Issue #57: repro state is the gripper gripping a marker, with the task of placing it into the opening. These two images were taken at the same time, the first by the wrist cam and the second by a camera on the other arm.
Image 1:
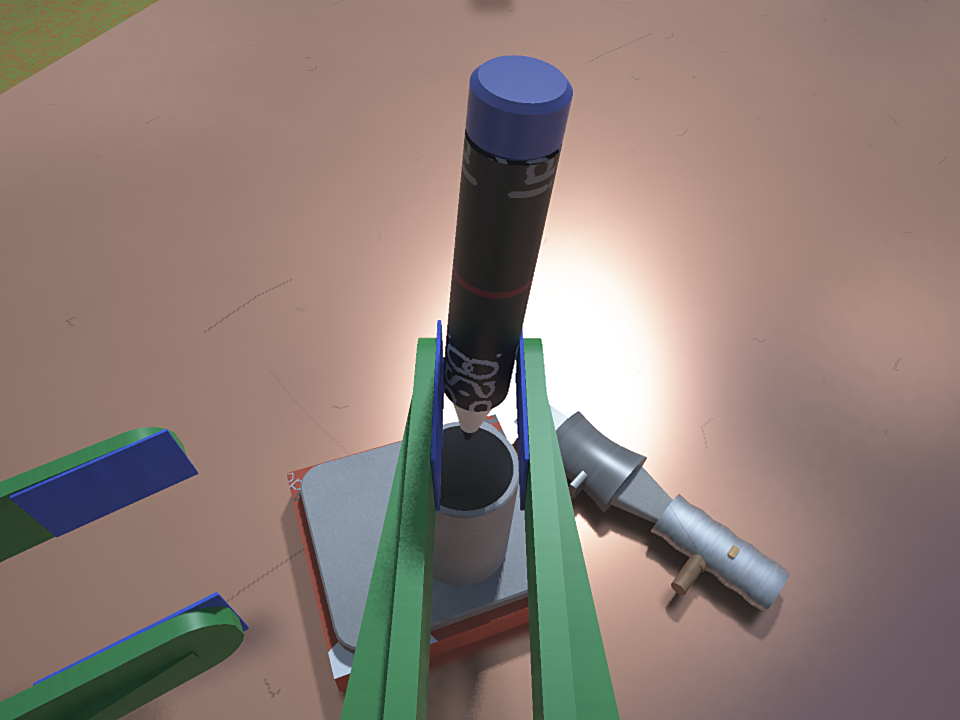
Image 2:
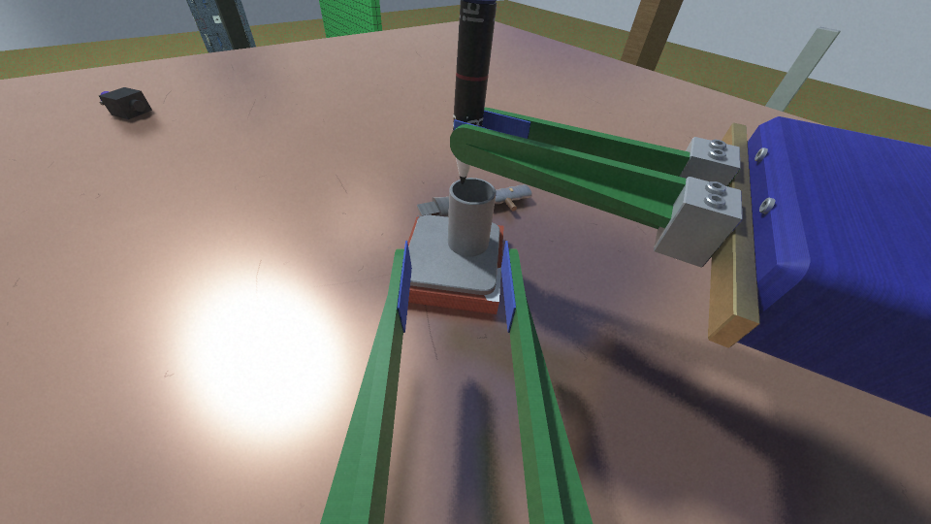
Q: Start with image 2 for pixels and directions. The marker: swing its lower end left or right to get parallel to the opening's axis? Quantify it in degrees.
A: 1 deg right

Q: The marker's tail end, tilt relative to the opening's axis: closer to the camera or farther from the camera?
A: farther

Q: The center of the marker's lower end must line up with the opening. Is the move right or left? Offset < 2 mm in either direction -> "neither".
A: right

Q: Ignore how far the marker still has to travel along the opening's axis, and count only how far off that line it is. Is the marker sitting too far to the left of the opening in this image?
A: Yes

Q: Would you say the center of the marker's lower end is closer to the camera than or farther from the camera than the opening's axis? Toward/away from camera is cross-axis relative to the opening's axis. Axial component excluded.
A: farther

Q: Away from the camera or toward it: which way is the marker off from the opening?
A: away
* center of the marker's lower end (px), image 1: (467, 437)
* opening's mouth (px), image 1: (464, 466)
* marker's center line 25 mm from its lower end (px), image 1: (478, 367)
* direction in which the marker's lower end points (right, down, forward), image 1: [-0.10, 0.63, 0.77]
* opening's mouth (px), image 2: (472, 190)
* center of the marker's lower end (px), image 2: (462, 183)
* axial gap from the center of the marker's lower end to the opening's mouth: 1.5 mm
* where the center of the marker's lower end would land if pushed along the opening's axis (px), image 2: (462, 185)
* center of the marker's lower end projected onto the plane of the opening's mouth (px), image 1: (467, 441)

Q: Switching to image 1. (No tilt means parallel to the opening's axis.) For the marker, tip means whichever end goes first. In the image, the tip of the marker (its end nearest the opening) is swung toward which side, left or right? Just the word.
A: left
